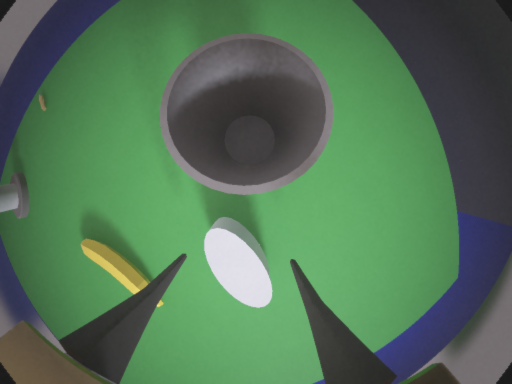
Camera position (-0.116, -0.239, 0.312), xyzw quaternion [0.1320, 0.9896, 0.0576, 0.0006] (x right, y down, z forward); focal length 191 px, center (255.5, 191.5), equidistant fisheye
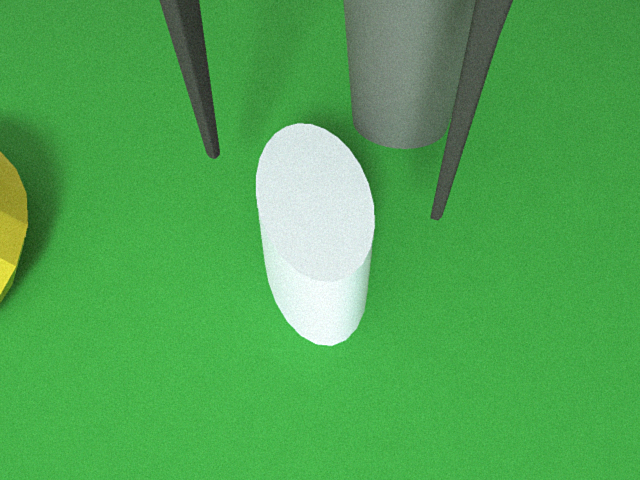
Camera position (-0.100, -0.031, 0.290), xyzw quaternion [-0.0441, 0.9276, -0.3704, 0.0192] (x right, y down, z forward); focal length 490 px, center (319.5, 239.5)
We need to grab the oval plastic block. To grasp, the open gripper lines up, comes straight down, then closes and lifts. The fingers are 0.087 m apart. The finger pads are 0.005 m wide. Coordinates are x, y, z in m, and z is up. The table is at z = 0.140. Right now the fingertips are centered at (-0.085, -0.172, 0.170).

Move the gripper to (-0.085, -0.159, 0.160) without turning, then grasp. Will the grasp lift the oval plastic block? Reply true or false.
true
